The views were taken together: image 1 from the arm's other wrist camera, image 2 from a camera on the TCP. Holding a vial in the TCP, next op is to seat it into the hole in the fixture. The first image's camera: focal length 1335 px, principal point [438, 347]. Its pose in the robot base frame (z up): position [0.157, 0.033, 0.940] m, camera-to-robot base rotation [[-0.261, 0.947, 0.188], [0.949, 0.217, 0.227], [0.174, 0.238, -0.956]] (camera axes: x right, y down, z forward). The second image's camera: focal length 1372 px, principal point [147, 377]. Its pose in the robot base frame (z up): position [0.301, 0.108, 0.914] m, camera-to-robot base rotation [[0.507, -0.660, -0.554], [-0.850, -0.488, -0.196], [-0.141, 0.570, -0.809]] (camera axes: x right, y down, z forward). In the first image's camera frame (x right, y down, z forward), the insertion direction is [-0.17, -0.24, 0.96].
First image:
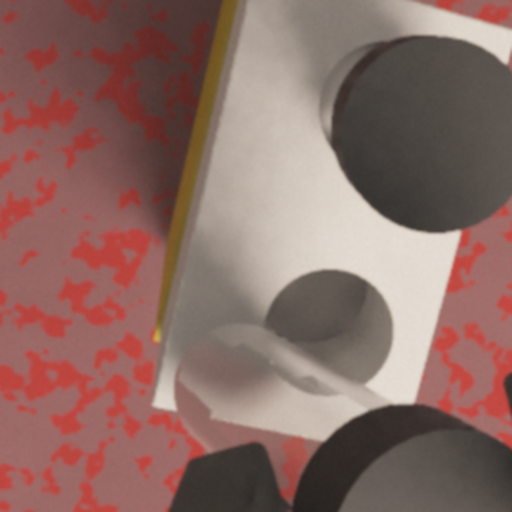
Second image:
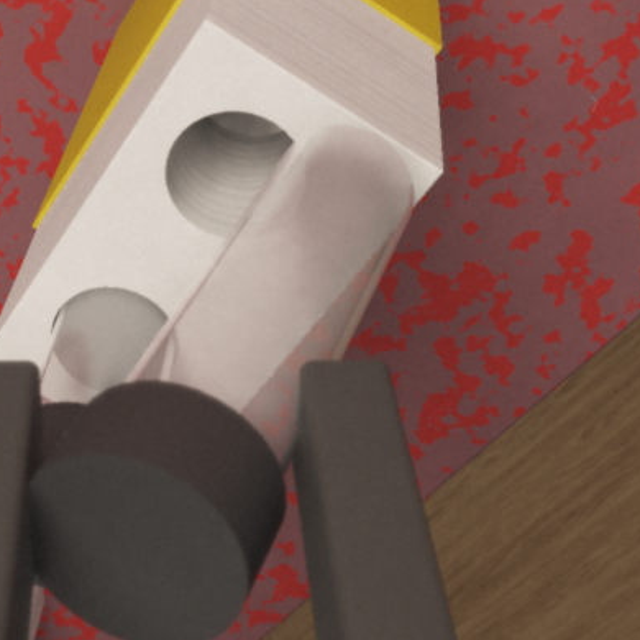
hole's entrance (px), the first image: [329, 333]
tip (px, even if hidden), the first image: [236, 386]
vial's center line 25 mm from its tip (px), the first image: [276, 417]
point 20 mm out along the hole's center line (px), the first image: [341, 361]
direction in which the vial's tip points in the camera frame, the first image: [-0.39, -0.17, 0.91]
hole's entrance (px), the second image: [235, 176]
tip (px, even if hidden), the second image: [346, 188]
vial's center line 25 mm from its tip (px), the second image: [302, 262]
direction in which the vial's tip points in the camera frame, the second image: [0.36, -0.53, 0.76]
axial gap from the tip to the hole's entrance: 6.3 mm
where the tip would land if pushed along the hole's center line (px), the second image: [346, 170]
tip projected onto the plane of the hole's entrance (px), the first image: [235, 376]

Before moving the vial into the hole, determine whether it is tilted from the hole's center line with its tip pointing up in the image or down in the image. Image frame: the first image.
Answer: down

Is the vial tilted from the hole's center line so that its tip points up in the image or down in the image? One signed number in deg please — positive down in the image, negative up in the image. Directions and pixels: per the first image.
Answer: 3

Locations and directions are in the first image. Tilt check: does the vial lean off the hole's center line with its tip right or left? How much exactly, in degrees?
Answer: 13° left

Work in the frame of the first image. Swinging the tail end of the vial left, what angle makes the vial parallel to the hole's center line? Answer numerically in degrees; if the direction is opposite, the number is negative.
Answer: 13

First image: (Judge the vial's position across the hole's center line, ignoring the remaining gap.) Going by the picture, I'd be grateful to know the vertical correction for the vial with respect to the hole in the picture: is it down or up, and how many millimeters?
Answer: Up, 7.2 mm

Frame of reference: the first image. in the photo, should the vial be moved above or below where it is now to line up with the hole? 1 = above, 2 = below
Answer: 1
